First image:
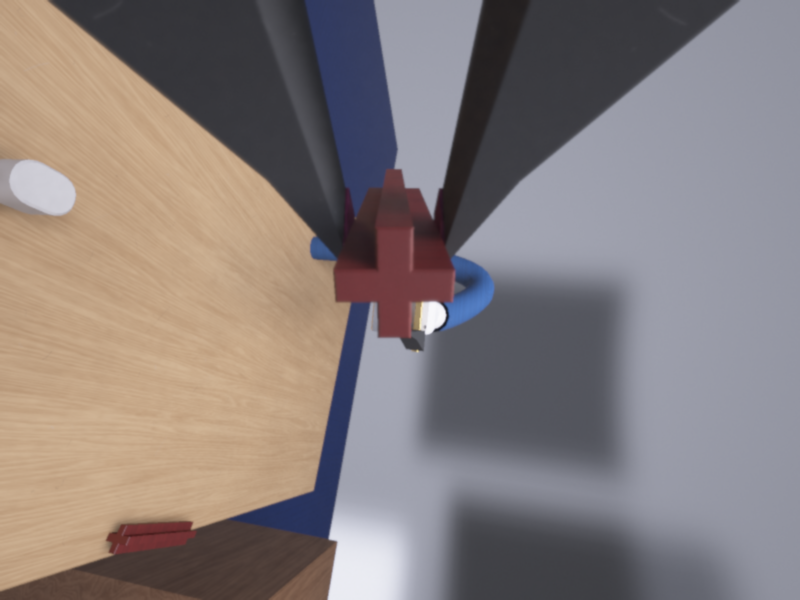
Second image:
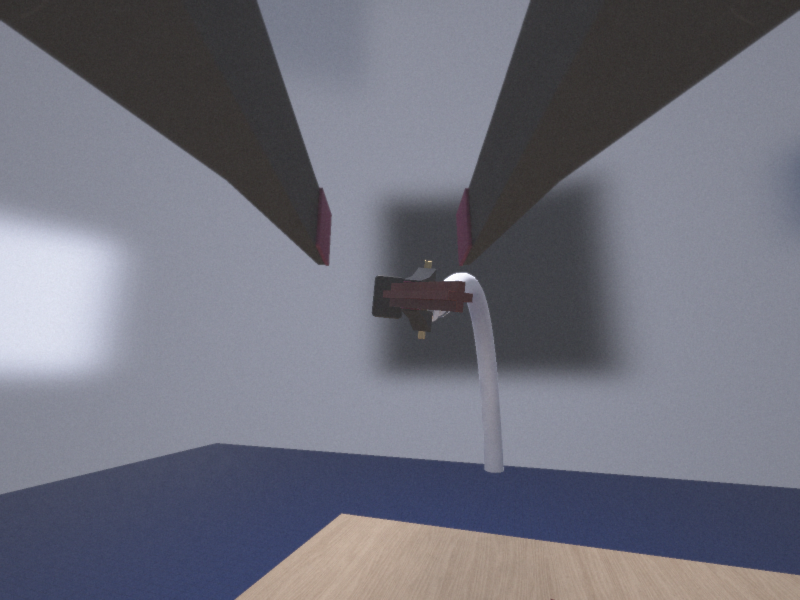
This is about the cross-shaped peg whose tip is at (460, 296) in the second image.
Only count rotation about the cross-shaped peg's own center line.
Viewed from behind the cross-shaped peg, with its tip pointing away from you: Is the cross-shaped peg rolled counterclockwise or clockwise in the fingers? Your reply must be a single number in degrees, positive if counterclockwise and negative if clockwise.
0

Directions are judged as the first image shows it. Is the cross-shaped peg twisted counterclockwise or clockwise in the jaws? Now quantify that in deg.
0°
